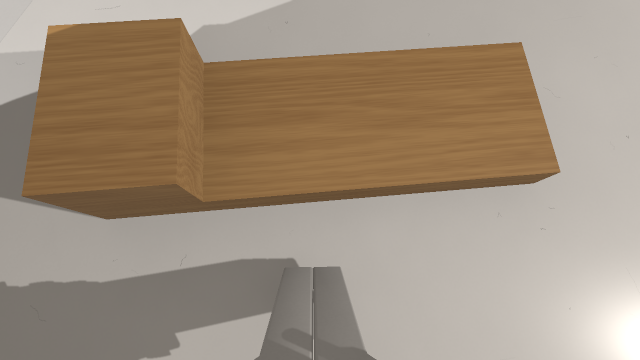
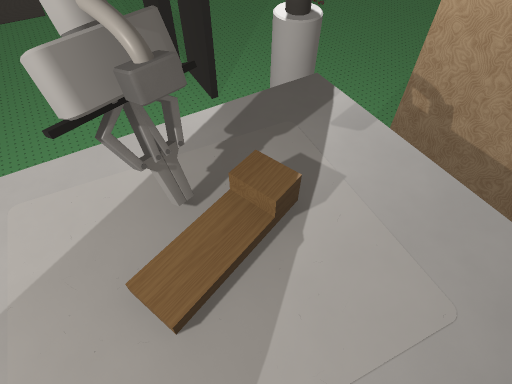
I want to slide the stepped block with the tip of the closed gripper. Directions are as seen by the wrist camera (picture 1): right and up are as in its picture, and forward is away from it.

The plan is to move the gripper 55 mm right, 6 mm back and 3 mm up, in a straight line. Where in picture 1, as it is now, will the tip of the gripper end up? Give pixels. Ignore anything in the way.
(483, 284)

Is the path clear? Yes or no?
Yes
